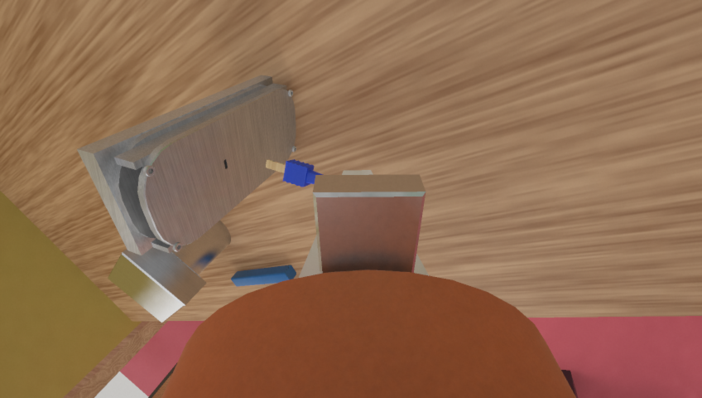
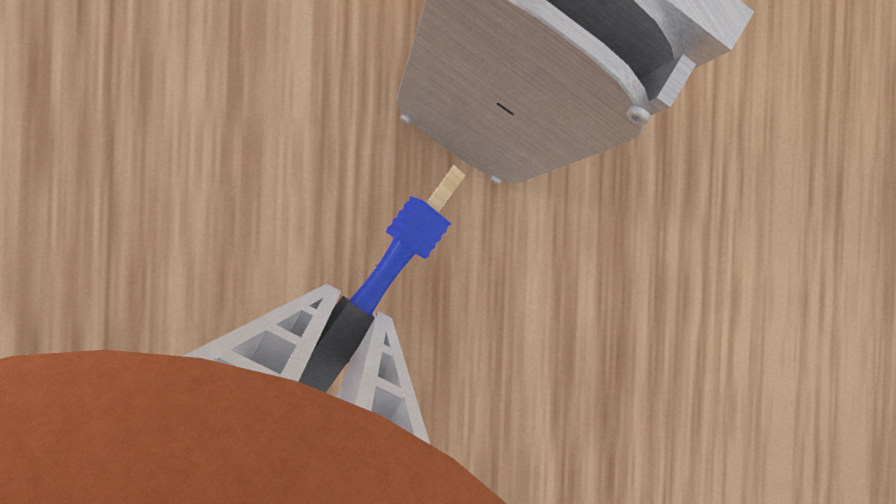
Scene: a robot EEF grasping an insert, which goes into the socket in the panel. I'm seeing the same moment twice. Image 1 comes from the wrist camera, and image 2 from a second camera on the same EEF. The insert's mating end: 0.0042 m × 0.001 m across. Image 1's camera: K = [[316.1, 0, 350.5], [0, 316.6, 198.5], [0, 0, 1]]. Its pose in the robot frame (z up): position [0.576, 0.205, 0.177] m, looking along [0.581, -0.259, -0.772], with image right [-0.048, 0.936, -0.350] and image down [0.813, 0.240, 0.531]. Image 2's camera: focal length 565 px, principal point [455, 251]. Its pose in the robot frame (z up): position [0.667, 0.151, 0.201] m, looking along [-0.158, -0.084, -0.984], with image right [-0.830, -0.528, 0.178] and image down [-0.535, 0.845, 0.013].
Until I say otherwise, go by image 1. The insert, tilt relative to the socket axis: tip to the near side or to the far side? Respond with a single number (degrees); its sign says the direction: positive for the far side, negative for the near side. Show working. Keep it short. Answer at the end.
If it were straight, the insert would be seen about 59° from end-on
It's seen about 61° from end-on
Its back end leans 61 - 59 = 2° to the far side, so its tip points to the near side
So: -2
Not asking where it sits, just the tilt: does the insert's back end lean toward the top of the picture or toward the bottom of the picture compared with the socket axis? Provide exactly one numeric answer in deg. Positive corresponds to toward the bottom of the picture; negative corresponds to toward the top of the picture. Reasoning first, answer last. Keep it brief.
Tip at [266, 163]
20 mm back along its center line: [302, 174]
If it were straight, that would be at [302, 172]
The difference has a component of 2.1 px toward the bottom of the picture
At about 2.08 px/mm, that's 2.1 / 2.08 = 1.0 mm
Its back end leans asin(1.0 / 20) = 3° that way, so its tip points toward the top of the picture
So: +3
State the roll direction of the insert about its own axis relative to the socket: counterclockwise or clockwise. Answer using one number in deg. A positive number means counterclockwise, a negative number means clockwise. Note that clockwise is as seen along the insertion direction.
-21
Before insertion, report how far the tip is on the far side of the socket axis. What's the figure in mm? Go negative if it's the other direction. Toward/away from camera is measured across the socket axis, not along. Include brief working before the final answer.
Image 1: tip at [266, 163], socket at [225, 164]
Image 2: tip at [459, 170], socket at [505, 109]
Let g be the gap along the axis, d the offset away from image 1's camera, and s the offset downward in image 1
s ≈ -5.2 mm
In image 1 it looks 18.1 mm out along the axis: 0.8 g + 0.61 d + 0.01 s = 18.1
In image 2 it looks -1.5 mm across the axis (right is positive): -0.66 d - 0.76 s = -1.5
Solving: g = 16.4 mm, d = 8.3 mm
So: +8.3
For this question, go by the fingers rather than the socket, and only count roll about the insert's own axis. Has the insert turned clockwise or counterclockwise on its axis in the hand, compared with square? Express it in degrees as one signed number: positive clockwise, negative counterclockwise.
+21
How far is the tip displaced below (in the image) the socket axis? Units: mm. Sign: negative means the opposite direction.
-5.2
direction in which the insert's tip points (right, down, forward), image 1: [-0.93, -0.29, 0.23]
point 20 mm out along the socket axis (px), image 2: [461, 179]
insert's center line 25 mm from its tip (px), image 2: [401, 250]
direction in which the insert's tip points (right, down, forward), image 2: [0.58, -0.81, 0.10]
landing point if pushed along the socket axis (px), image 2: [493, 116]
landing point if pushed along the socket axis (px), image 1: [238, 156]
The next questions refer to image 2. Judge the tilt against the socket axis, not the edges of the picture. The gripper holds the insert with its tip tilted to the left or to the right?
The tip is tilted to the right.
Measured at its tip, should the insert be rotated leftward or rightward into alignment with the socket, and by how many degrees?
Leftward, 3°
